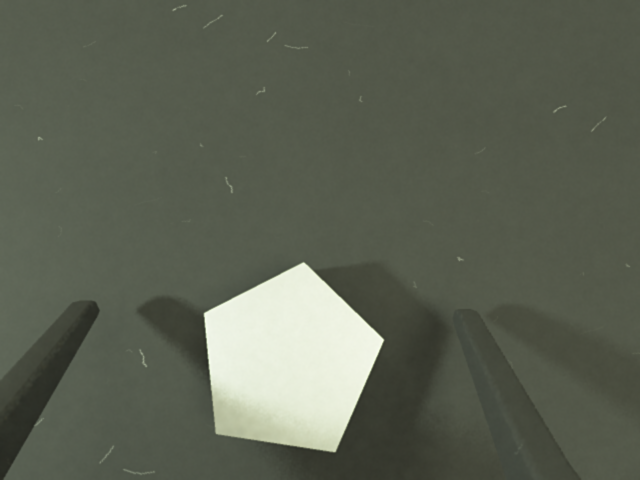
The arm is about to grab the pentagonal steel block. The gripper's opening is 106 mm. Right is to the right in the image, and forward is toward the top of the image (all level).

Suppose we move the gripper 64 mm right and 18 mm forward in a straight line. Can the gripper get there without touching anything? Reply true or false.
false
